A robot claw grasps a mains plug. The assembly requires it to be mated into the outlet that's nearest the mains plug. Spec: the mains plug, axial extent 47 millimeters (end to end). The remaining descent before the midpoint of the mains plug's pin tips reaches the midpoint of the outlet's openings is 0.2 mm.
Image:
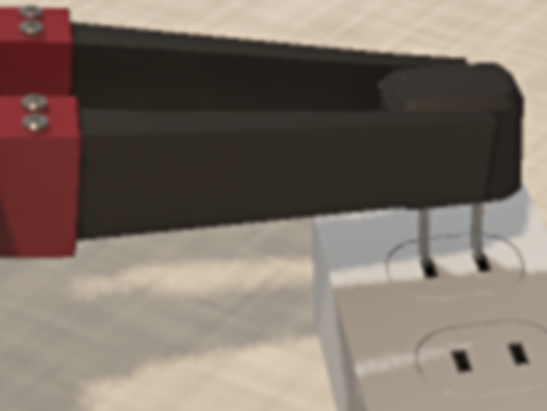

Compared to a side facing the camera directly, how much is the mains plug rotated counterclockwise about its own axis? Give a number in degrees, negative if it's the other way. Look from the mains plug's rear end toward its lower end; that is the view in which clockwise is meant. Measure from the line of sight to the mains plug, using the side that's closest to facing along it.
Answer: 12.1

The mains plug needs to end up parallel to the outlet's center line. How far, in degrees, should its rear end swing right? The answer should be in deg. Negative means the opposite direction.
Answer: 0.3

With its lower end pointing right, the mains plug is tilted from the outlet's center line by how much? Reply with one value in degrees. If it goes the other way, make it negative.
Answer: 0.3

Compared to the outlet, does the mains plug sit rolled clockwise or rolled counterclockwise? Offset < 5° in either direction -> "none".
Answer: none

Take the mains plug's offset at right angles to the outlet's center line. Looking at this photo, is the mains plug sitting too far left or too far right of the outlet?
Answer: It's sitting too far left.

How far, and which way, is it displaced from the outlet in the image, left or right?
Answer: 1.3 mm left
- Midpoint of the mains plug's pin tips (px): (450, 257)
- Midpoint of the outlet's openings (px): (455, 265)
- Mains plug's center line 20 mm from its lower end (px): (450, 184)
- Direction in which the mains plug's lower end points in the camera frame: [-0.05, 0.89, 0.46]
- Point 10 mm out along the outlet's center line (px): (456, 229)
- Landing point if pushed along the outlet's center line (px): (450, 257)
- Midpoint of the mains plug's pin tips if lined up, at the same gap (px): (455, 264)
